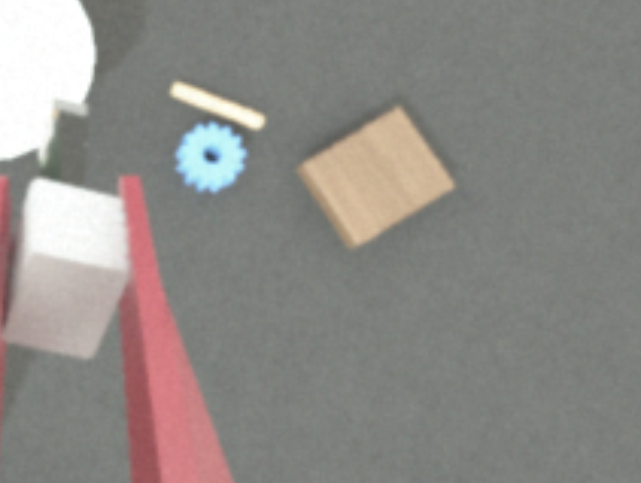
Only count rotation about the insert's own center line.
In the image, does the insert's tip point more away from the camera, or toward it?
Away
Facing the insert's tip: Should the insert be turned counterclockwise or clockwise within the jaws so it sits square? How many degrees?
Clockwise, 17°
